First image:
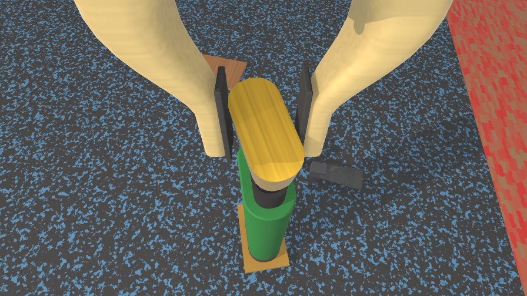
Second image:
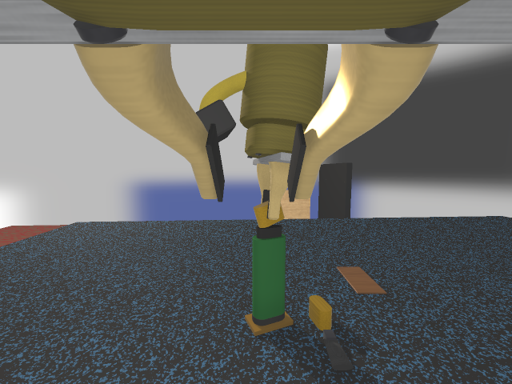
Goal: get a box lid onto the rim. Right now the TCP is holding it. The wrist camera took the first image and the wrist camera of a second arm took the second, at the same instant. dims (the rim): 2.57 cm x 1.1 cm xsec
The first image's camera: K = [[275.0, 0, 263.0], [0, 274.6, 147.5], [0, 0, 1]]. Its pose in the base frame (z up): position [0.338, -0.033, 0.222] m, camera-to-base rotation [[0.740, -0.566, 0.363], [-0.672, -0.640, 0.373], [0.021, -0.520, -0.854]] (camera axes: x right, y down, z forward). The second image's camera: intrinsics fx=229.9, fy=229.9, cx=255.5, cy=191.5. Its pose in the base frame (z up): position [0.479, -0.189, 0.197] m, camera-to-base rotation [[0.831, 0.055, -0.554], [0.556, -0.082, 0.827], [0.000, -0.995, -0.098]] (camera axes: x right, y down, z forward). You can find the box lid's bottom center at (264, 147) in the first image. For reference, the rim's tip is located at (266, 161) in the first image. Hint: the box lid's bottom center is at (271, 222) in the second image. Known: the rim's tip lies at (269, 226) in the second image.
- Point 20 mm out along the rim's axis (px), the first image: (268, 125)
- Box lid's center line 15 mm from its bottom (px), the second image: (267, 207)
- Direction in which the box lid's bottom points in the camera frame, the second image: [0.27, 0.95, 0.14]
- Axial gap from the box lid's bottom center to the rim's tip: 4 mm
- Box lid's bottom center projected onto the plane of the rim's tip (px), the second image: (271, 226)
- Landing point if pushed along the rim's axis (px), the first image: (264, 153)
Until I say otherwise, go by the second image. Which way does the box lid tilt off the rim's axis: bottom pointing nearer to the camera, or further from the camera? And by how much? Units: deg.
Further, 4°
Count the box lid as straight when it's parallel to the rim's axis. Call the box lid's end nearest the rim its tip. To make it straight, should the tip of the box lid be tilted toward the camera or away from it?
The tip should be tilted 4° toward the camera.
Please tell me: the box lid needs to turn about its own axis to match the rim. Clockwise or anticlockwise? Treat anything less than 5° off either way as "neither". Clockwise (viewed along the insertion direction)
Clockwise
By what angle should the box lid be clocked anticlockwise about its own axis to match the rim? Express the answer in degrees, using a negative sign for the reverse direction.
-12
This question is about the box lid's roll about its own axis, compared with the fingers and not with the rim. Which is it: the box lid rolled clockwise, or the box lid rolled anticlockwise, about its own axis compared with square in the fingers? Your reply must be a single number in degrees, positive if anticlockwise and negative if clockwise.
+21
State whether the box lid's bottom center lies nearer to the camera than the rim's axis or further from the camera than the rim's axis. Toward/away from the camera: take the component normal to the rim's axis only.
Further
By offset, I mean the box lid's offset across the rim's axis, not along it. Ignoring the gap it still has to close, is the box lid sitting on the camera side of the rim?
No
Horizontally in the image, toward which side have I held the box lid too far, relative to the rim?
The right.
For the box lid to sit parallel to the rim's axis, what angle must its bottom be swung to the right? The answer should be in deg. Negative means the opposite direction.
-15
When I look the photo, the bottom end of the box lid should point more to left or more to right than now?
left
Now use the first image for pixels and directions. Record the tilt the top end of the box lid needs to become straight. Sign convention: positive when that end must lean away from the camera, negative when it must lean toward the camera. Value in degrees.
16°
